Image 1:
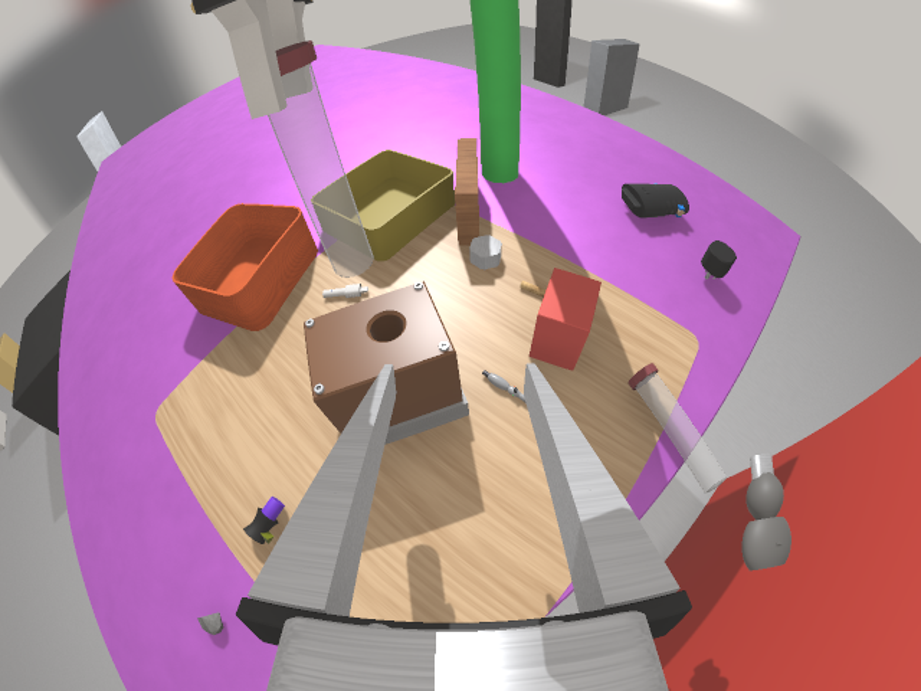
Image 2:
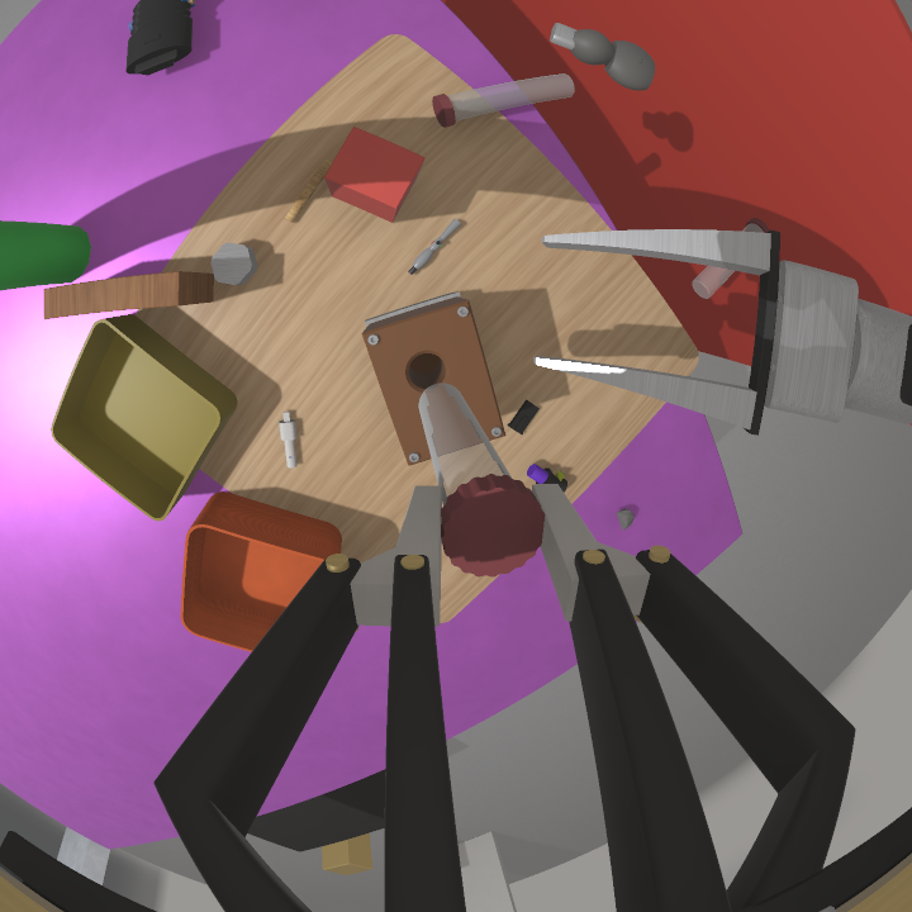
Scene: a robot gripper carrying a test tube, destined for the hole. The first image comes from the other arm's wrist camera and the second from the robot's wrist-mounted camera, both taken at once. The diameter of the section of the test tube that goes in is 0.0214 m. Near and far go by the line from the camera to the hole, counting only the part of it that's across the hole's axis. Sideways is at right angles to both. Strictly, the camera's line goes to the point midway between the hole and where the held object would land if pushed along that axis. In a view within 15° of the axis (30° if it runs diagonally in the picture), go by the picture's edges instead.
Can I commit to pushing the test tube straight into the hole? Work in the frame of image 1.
Not yet. Move the test tube 5.2 mm right and 1.8 mm farther from the camera. Then guide it straight in.
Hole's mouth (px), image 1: (386, 325)
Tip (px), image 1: (354, 263)
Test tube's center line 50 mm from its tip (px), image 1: (322, 183)
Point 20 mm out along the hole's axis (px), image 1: (378, 304)
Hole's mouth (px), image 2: (427, 372)
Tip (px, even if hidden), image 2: (441, 404)
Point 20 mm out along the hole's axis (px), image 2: (429, 379)
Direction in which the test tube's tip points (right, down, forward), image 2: [-0.14, -0.41, 0.90]
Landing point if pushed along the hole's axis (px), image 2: (433, 378)
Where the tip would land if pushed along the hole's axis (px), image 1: (379, 330)

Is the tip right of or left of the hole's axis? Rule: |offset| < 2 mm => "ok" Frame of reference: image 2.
Right

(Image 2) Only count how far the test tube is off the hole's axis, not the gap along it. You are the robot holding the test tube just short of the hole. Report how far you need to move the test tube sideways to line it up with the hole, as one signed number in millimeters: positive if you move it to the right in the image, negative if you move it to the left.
-3.4 mm

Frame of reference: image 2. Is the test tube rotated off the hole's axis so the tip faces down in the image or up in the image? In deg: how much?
Up, 1°

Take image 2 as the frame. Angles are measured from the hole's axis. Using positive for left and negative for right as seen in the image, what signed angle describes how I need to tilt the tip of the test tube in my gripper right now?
-2°

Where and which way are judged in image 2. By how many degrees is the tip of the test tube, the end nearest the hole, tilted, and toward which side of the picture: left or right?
2° to the left
